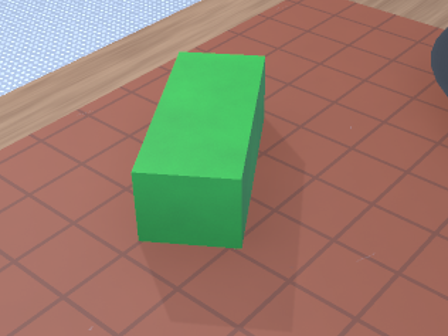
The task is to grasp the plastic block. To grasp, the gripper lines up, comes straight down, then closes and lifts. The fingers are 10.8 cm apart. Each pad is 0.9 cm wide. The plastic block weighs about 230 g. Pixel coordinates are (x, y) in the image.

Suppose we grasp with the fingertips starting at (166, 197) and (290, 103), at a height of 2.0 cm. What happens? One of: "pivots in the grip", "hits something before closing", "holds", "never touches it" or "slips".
hits something before closing
